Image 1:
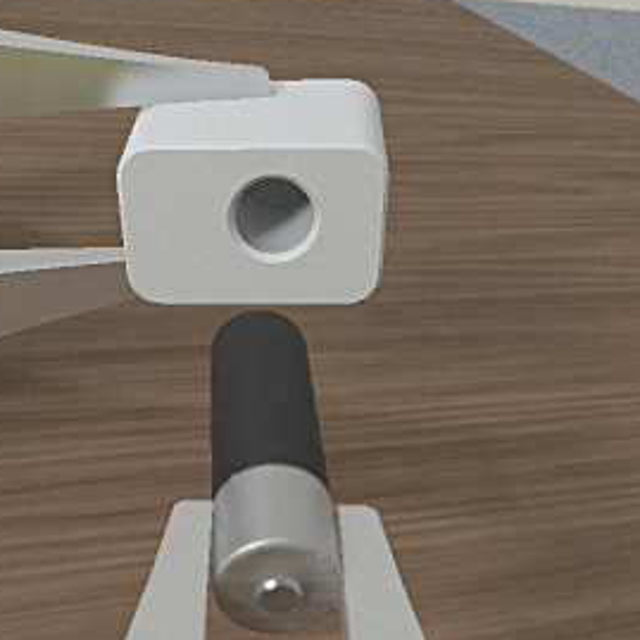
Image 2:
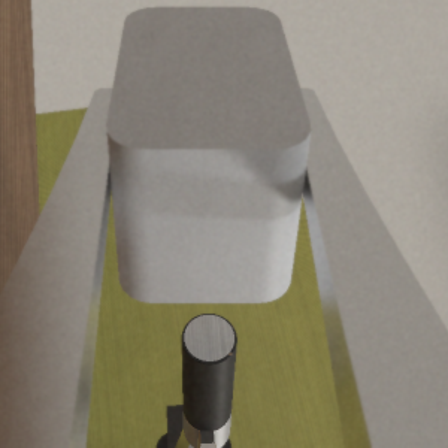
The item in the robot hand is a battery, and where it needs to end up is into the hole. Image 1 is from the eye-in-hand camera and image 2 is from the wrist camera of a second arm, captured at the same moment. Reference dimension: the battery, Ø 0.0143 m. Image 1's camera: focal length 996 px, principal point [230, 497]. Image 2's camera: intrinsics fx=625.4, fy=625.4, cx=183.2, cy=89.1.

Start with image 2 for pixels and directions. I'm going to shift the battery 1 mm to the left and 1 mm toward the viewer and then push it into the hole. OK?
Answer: No. That move goes the wrong way. Swing the battery's tail end 5° toward the viewer, pivoting on its leading end. Move the battery 1 mm to the left and 1 mm away from the viewer. Then push it straight in.
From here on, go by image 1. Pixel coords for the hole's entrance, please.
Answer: [273, 219]
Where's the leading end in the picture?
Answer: [258, 352]
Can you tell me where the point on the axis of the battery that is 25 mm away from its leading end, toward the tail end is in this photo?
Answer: [267, 453]
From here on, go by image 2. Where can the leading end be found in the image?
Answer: [209, 337]
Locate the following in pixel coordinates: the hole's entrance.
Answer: [210, 196]
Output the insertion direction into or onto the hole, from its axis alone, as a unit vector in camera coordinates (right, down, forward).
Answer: [0.00, -0.84, -0.54]
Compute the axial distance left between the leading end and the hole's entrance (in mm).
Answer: 47 mm
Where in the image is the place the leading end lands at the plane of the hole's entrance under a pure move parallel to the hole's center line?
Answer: [214, 199]
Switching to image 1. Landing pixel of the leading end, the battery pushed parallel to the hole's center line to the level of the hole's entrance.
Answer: [269, 216]
